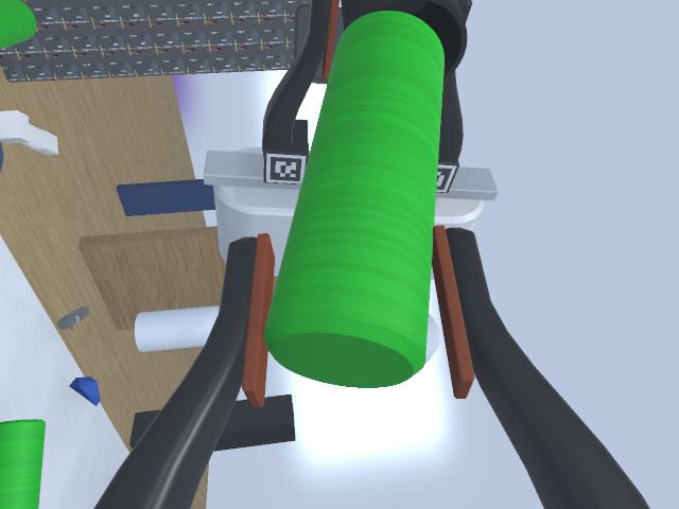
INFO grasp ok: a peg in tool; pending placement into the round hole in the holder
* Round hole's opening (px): (406, 51)
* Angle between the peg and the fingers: 11°
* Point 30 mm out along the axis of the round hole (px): (421, 129)
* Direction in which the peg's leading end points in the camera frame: [0.14, -0.83, 0.54]
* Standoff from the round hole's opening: 4 mm
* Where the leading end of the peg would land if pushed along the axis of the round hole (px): (388, 49)
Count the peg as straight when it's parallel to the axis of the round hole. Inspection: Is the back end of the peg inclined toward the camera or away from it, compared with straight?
The back end is inclined 5° toward the camera.
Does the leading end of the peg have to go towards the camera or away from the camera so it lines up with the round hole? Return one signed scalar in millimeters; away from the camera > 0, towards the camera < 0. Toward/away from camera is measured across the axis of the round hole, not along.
2
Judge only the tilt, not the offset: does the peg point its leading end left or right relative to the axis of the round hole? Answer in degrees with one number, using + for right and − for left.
11
